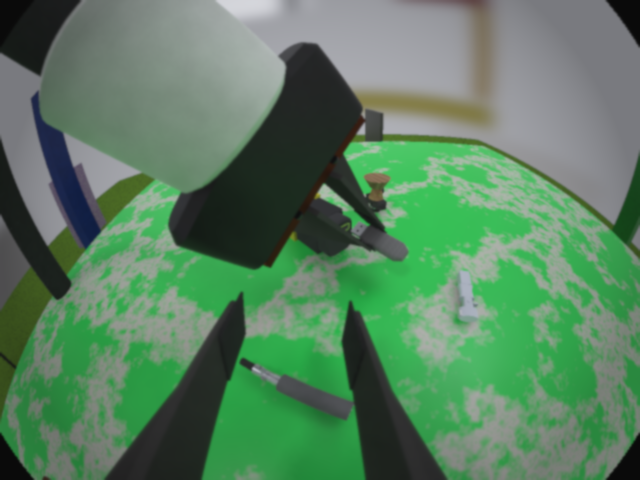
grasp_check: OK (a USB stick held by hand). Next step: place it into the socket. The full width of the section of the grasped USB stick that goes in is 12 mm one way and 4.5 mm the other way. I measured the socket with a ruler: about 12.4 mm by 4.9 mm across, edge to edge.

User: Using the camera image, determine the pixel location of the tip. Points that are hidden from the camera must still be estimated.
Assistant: [355, 227]
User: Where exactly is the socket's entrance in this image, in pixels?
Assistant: [343, 228]
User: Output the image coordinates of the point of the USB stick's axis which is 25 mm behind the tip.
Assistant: [377, 239]
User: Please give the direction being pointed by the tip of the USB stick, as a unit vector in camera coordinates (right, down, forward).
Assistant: [-0.64, -0.44, 0.63]
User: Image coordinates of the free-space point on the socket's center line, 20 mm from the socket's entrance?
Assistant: [359, 238]
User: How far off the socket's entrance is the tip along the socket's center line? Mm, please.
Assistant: 9.4 mm
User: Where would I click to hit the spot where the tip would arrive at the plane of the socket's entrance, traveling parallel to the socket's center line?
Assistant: [347, 223]
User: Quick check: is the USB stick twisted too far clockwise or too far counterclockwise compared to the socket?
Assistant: counterclockwise
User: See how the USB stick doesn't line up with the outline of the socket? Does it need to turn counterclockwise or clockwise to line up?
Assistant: clockwise
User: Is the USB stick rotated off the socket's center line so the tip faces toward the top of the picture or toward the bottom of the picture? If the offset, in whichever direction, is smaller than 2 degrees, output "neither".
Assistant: neither
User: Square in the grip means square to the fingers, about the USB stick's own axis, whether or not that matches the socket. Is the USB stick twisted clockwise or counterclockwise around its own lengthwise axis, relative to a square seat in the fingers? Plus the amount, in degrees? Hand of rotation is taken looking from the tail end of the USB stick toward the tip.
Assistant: Hard to tell from this view: probably between 40 degrees clockwise and 10 degrees clockwise. A closer look or another angle would help.
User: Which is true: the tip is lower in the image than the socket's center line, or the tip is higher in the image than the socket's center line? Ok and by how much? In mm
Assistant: 6.3 mm higher
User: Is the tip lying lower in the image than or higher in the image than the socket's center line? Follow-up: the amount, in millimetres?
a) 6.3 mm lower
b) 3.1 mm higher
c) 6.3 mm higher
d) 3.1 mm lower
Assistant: c
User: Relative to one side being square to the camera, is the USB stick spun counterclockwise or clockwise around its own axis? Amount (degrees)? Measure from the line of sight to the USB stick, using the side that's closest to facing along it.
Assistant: Can't tell exactly from this view: probably between 43 degrees clockwise and 13 degrees clockwise. A closer look or another angle would help.
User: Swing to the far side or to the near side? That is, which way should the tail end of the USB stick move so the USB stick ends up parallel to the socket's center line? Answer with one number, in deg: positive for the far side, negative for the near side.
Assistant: -1
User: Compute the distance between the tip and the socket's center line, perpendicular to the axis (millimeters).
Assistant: 6.5
